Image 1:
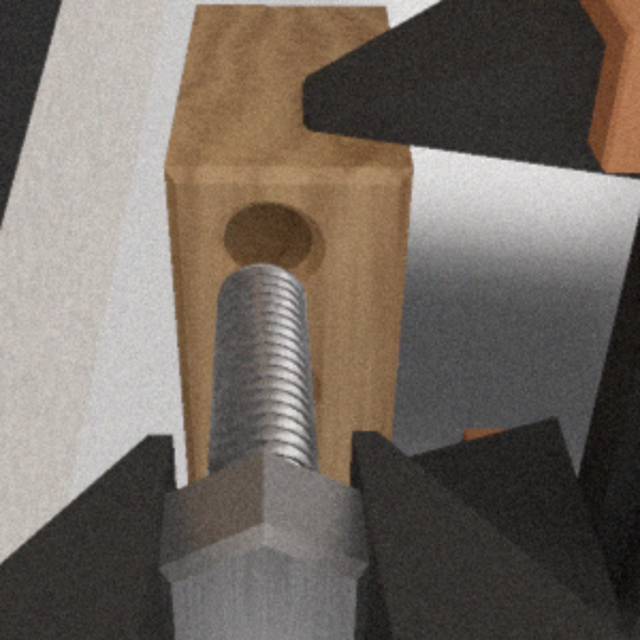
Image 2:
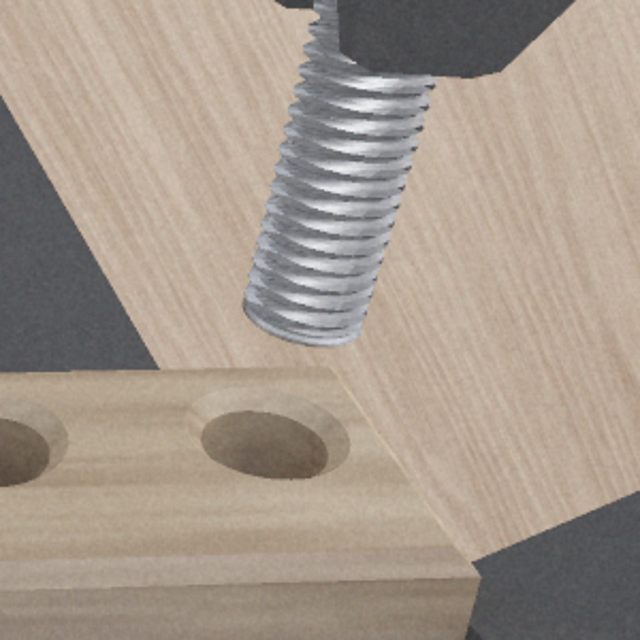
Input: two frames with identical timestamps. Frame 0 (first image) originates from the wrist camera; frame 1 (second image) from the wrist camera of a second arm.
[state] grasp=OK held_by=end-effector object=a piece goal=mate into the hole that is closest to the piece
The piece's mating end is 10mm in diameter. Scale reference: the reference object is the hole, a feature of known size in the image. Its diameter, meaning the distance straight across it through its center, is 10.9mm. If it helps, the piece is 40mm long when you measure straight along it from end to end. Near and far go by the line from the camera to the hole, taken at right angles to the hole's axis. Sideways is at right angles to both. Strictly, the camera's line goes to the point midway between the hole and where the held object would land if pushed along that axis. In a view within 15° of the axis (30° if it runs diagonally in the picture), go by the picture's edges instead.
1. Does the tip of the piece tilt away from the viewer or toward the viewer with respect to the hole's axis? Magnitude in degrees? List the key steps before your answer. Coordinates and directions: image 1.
Tip at (261, 298)
30 mm back along its center line: (263, 515)
If it were straight, that would be at (250, 537)
The difference has a component of 21.0 px toward the viewer
At about 7.53 px/mm, that's 21.0 / 7.53 = 2.8 mm
Its tail end leans asin(2.8 / 30) = 5° that way, so its tip points away from the viewer
=> Away, 5 degrees
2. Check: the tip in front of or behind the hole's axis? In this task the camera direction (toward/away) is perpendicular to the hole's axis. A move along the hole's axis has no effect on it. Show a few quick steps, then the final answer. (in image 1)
Image 1: tip at (261, 298), hole at (267, 247)
Image 2: tip at (299, 318), hole at (265, 430)
Let g be the gap along the axis, d the offset away from image 1's camera, and s the offset to the right in image 1
s ≈ -0.5 mm
In image 1 it looks 5.6 mm out along the axis: 0.63 g + 0.78 d = 5.6
In image 2 it looks 9.7 mm out along the axis: 0.84 g - 0.18 d - 0.52 s = 9.7
Solving: g = 10.9 mm, d = -1.6 mm
=> In front
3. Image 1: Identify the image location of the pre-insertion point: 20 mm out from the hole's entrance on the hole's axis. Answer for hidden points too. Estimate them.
(262, 370)
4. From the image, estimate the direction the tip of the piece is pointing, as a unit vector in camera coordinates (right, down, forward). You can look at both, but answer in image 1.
[-0.02, -0.45, 0.89]
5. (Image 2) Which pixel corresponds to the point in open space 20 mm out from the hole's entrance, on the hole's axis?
(294, 220)
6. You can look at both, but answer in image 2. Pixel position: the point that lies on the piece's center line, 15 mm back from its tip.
(345, 151)
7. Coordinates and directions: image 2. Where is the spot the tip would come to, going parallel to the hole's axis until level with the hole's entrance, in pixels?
(283, 427)
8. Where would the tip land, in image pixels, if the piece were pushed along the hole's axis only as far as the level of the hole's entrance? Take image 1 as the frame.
(264, 236)
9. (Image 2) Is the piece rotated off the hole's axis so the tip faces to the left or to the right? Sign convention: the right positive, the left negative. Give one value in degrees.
-6
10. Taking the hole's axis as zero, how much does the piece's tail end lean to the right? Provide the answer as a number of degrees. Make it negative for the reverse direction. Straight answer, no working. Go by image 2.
6
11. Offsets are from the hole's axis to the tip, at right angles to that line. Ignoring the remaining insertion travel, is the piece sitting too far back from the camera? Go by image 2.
Yes.
